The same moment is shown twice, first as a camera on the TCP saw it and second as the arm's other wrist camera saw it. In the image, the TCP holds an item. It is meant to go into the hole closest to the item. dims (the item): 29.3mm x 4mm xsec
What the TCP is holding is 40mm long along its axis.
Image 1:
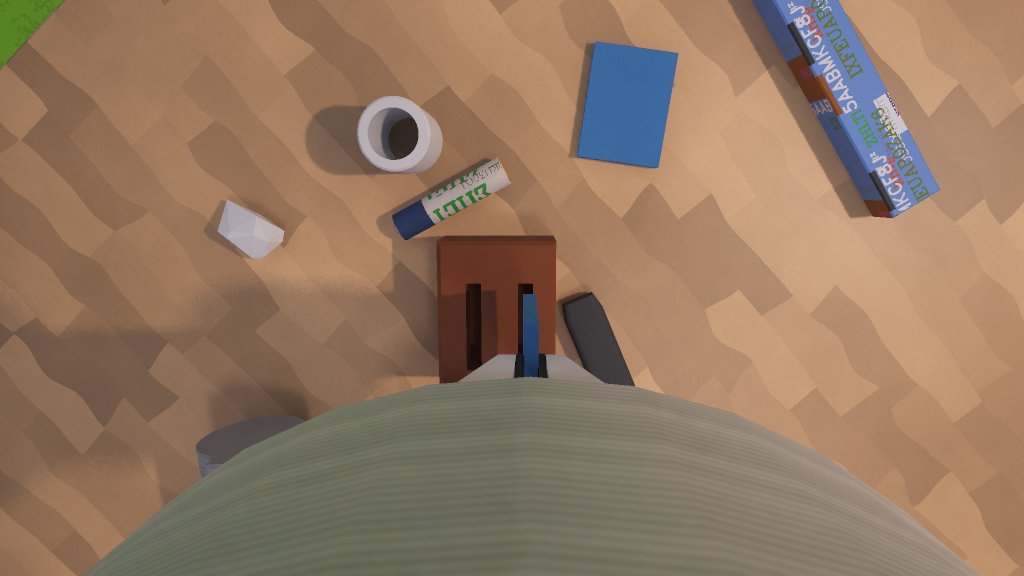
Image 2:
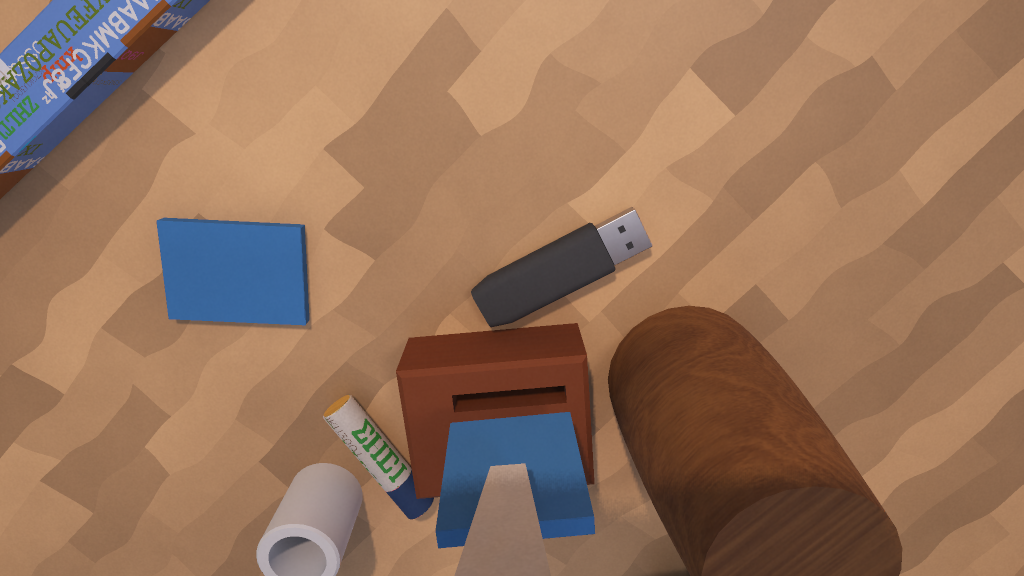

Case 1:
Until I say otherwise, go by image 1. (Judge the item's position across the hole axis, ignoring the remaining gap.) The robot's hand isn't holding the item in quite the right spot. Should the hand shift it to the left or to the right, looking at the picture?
It should shift it to the left.

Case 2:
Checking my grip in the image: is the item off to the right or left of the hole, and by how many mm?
Right, 1.3 mm

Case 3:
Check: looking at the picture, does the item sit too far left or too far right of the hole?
Too far right
